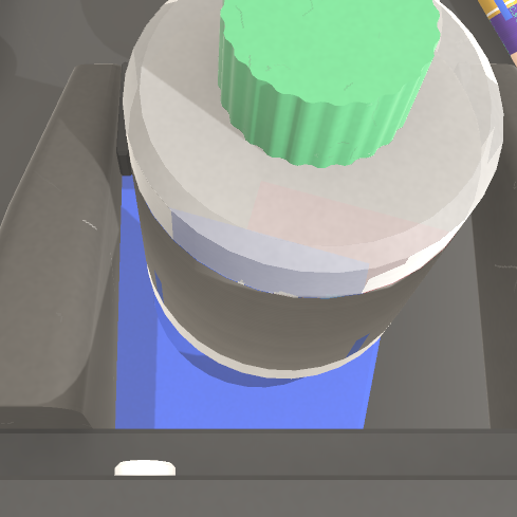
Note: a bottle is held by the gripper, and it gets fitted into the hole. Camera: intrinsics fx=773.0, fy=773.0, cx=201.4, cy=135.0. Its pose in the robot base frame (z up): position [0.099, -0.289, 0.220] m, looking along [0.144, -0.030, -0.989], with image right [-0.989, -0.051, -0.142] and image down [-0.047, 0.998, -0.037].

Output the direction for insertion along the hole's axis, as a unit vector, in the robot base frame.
[0.10, 0.48, -0.87]
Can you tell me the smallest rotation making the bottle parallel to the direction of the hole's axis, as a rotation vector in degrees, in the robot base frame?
[0, 0, 0]
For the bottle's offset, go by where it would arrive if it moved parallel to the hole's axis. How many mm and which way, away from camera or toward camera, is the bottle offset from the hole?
9 mm toward the camera.
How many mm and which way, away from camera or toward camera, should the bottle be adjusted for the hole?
9 mm away from the camera.
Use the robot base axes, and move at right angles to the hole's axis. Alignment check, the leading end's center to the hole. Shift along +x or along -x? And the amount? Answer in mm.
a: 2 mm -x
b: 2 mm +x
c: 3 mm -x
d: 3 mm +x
b
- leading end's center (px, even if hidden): [275, 249]
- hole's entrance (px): [255, 281]
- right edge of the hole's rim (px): [358, 303]
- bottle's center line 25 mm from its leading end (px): [291, 181]
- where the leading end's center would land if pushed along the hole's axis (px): [259, 323]
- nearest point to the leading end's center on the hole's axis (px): [270, 198]
